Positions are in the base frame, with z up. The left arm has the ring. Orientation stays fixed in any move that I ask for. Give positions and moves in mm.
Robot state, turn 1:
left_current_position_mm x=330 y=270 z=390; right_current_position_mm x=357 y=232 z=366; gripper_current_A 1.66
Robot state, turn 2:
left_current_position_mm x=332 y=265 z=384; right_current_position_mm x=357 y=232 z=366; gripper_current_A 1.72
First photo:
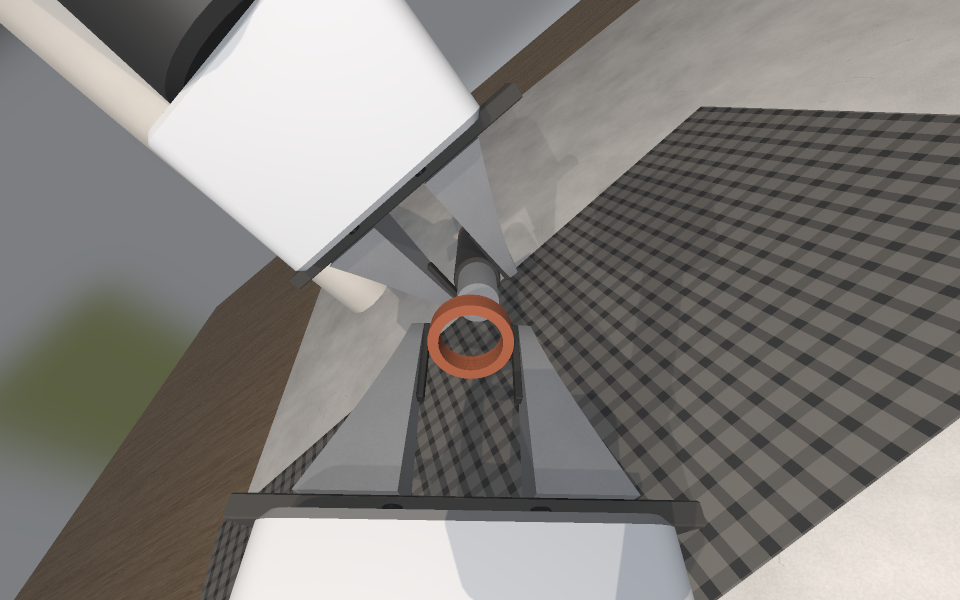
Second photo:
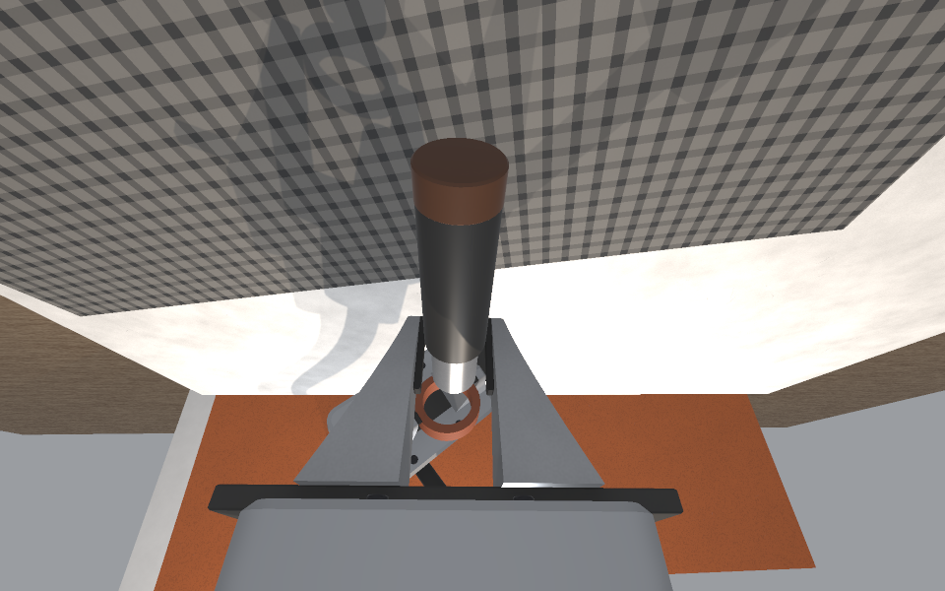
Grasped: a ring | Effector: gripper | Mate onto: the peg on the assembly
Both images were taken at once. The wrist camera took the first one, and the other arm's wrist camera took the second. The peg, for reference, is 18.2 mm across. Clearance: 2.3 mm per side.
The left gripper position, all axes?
x=332 y=265 z=384
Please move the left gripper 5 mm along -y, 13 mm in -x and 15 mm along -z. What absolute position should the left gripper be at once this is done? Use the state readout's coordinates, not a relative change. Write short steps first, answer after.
Now at x=332 y=265 z=384
Move by x=-13 y=-5 z=-15
x: 332 - 13 = 319
y: 265 - 5 = 260
z: 384 - 15 = 369
Answer: x=319 y=260 z=369
